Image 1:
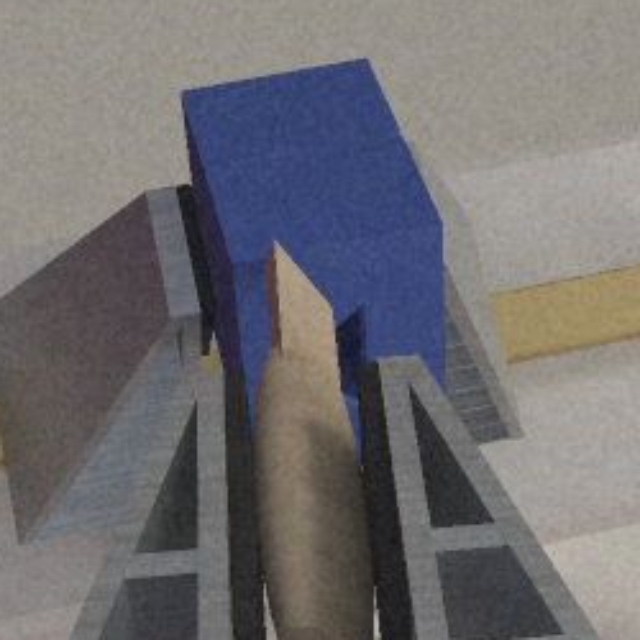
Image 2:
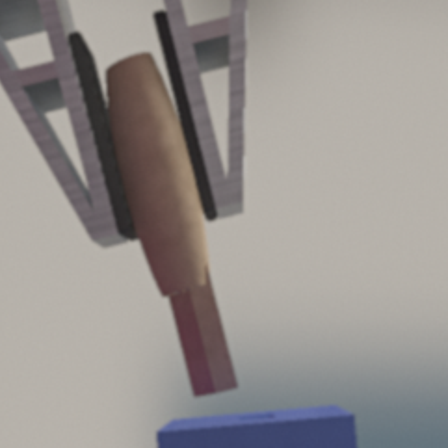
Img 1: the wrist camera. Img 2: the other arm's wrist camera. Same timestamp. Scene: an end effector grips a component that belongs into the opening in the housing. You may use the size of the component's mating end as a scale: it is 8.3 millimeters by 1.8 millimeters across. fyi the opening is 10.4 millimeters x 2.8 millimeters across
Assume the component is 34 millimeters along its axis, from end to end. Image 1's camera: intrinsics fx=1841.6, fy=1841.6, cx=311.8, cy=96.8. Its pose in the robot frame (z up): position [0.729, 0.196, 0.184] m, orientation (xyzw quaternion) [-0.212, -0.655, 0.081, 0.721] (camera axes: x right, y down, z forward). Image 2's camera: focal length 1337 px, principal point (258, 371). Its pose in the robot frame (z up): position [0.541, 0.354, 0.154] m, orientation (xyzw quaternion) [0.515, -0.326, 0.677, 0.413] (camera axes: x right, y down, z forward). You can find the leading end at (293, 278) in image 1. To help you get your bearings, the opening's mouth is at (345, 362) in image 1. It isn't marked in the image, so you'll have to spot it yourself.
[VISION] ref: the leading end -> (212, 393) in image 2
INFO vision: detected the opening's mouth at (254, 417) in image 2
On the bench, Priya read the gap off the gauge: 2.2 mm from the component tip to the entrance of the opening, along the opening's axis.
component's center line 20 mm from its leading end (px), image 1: (310, 482)
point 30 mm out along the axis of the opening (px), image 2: (226, 91)
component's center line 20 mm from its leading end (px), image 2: (163, 200)
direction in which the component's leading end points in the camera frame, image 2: [0.25, 0.97, 0.03]
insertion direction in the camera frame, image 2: [0.09, 1.00, 0.01]
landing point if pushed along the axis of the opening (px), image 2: (214, 415)
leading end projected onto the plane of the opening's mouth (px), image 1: (286, 259)
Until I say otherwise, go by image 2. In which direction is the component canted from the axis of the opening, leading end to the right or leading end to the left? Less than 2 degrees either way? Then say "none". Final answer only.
right
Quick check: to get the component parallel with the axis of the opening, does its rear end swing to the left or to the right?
right
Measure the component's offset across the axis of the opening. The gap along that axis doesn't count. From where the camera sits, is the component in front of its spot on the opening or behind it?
behind
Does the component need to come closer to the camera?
Yes.
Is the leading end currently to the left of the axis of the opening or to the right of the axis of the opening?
left
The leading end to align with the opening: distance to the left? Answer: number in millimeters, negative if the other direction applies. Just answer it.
-4
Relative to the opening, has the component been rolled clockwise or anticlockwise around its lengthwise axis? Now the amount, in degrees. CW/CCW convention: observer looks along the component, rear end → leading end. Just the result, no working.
28 degrees anticlockwise
